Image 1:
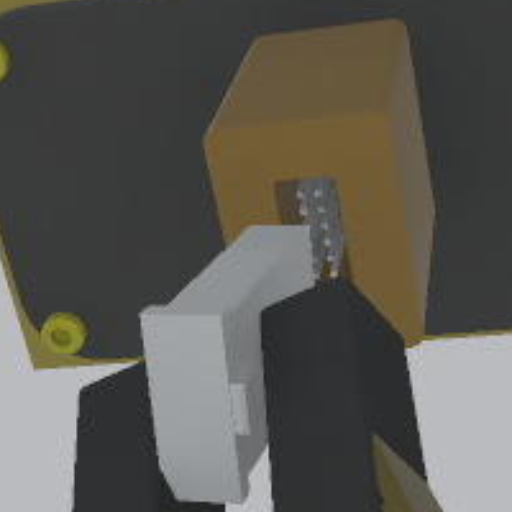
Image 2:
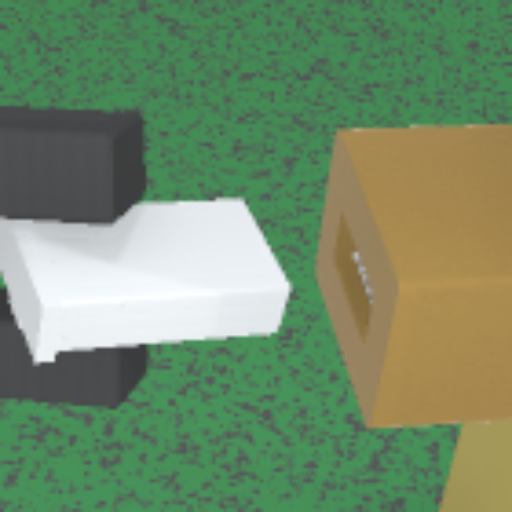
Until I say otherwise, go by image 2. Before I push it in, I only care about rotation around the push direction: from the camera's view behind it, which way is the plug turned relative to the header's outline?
Clockwise
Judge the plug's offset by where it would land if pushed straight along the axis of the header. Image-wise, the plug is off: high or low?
High
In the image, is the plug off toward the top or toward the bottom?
Top
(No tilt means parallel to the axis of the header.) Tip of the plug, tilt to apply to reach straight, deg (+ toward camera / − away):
12°
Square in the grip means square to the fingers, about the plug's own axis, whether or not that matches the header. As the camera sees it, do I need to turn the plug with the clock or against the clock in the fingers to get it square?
against
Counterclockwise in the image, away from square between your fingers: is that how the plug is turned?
No
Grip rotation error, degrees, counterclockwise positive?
-23°
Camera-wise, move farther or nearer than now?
Farther
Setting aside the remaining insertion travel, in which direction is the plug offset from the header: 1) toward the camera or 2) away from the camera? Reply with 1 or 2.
1
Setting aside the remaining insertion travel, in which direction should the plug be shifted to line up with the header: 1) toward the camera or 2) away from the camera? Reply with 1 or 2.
2
